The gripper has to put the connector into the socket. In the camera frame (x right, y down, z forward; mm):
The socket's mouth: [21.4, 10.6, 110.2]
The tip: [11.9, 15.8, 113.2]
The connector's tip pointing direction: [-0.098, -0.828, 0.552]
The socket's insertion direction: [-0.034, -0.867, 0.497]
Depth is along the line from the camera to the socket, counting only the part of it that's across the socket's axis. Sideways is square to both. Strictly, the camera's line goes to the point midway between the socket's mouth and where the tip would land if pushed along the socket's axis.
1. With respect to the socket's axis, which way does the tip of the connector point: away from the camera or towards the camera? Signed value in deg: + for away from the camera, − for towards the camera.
+3
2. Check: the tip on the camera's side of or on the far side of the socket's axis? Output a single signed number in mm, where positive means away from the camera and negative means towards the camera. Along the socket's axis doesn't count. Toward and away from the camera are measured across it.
+3.4
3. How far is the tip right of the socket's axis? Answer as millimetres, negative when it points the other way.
-10.3
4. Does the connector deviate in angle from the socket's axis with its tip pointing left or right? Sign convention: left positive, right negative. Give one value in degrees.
+4
